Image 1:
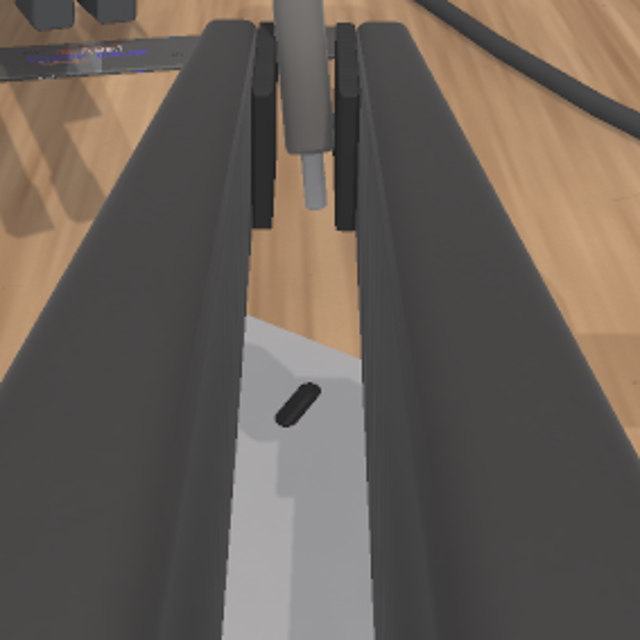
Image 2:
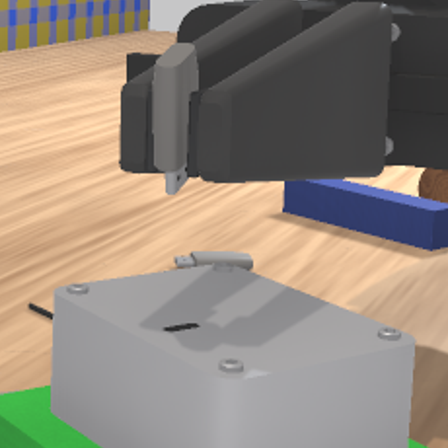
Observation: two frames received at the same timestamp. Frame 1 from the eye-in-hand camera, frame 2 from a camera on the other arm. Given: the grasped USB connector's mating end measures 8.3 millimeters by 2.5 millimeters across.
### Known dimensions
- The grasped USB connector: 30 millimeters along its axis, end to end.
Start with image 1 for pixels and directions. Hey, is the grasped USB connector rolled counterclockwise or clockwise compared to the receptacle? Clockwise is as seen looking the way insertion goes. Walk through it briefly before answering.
Across its tip, its midline runs from [306, 203] to [326, 201]
Matched to the receptacle, that would run from [307, 202] to [325, 203]
So it's rolled about 30° counterclockwise
So: counterclockwise
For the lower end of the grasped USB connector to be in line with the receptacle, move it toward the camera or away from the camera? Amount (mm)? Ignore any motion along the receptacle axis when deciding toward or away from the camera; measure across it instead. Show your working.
Image 1: tip at [316, 202], receptacle at [298, 404]
Image 2: tip at [177, 185], receptacle at [181, 327]
Let g be the gap along the axis, d the offset away from image 1's camera, and s the offset to the right in image 1
s ≈ 2.3 mm
In image 1 it looks 22.7 mm out along the axis: 0.74 g + 0.67 d - 0.01 s = 22.7
In image 2 it looks 28.9 mm out along the axis: 0.95 g - 0.29 d + 0.12 s = 28.9
Solving: g = 30.3 mm, d = 0.5 mm
So: toward, 0.5 mm
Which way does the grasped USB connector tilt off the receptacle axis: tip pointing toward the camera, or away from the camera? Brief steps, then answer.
If it were straight, the grasped USB connector would be seen about 58° from end-on
It's seen about 77° from end-on
Its back end leans 77 - 58 = 19° away from the camera, so its tip points toward the camera
So: toward
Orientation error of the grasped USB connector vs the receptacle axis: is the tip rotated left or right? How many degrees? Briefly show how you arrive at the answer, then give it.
Tip at [316, 202]
20 mm back along its center line: [301, 37]
If it were straight, that would be at [316, 51]
The difference has a component of 15.1 px left
At about 8.54 px/mm, that's 15.1 / 8.54 = 1.8 mm
Its back end leans asin(1.8 / 20) = 5° that way, so its tip points right
So: right, 5 deg
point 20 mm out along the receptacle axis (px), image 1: [297, 275]
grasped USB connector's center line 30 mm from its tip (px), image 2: [175, 56]
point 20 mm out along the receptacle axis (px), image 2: [185, 234]
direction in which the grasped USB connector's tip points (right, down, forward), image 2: [0.03, 0.88, 0.47]
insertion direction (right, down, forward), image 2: [-0.04, 0.99, 0.14]
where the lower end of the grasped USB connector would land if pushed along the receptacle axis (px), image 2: [170, 325]
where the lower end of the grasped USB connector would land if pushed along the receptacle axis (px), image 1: [316, 402]
